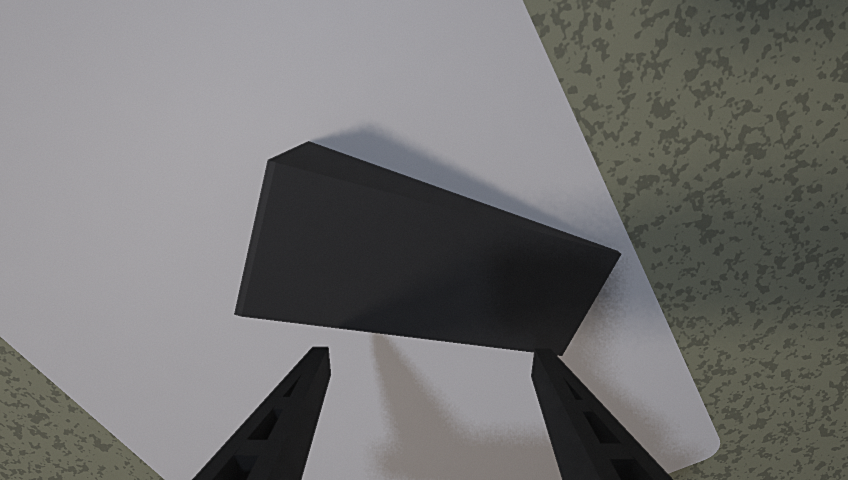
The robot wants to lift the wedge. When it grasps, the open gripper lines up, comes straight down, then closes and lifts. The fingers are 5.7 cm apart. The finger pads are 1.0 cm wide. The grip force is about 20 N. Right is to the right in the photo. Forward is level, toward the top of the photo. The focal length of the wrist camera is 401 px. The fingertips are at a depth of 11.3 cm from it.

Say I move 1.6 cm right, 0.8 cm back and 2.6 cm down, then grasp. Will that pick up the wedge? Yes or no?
No

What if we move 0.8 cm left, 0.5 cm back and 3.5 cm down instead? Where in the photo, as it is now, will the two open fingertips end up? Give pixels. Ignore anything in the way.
(332, 309) and (487, 310)

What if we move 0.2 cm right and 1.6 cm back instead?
(340, 405) and (533, 407)
